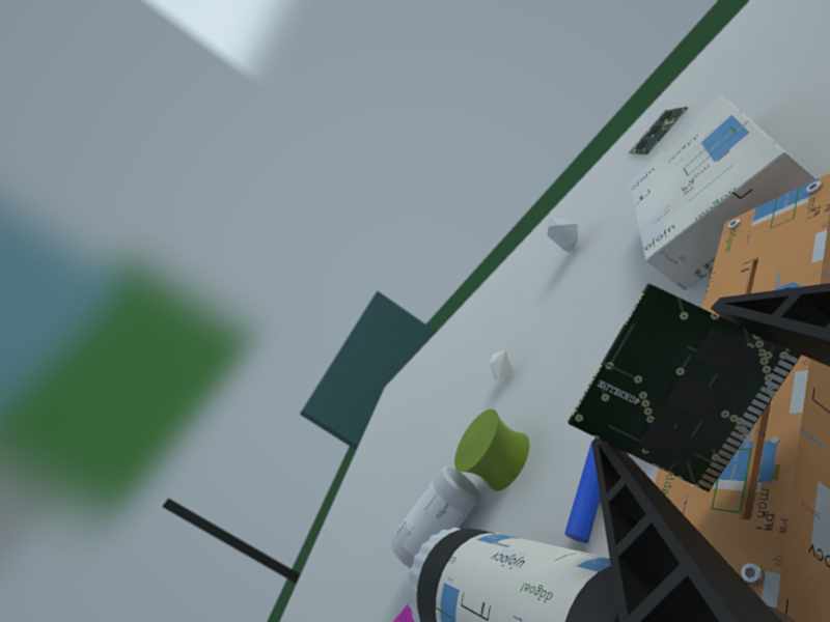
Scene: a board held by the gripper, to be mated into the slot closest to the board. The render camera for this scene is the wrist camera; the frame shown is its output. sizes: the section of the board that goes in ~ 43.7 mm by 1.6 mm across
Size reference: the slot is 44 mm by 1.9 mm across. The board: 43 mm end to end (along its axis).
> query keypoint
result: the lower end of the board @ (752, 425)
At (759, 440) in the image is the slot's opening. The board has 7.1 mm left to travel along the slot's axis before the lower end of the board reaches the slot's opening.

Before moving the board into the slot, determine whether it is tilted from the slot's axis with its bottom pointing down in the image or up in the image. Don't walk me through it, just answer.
up
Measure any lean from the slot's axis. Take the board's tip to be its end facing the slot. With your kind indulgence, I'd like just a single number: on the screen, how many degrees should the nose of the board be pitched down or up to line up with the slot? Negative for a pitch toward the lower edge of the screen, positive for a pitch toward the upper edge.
-11°
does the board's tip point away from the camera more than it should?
no
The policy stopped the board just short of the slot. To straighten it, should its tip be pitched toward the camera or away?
Its tip should be pitched away from the camera.
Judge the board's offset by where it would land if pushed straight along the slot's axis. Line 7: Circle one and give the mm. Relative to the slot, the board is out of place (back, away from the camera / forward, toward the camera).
Forward, toward the camera, 2.2 mm
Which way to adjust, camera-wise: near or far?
Far.
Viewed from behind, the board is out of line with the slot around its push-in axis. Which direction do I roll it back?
Counterclockwise
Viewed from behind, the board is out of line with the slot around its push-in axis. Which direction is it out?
Clockwise
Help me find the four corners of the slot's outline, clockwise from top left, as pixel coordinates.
(767, 374), (774, 373), (749, 518), (742, 517)
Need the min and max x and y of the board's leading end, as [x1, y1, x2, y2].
[706, 354, 801, 491]
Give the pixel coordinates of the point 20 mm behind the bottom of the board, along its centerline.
(683, 392)
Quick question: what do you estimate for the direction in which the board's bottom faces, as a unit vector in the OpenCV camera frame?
[0.90, 0.43, -0.04]
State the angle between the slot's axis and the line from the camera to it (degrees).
45
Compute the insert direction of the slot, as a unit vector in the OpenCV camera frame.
[0.81, 0.57, 0.13]
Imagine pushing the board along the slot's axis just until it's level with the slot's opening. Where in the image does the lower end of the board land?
(771, 439)
